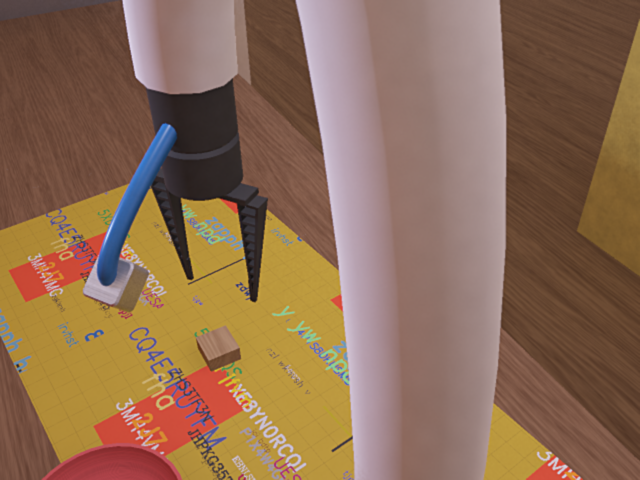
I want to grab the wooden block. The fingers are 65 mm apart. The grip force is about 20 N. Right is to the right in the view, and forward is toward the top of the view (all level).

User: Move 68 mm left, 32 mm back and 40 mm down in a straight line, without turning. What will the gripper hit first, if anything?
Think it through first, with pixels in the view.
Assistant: Path of the gripper's tip: [221, 289] to [150, 344]
Height above the table: 82 mm to 42 mm
Nothing is in the way.
Answer: Nothing
